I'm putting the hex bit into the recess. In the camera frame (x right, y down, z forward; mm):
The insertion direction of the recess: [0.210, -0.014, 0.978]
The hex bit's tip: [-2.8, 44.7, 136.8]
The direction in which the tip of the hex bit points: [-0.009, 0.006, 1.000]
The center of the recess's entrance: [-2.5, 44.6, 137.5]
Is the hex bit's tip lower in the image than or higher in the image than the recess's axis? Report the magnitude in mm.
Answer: 0 mm
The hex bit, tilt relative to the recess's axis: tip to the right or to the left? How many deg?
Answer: left, 12.6°
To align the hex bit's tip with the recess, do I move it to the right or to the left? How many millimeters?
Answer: 0 mm
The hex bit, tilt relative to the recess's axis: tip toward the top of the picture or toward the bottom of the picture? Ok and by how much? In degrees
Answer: down, 1.2°
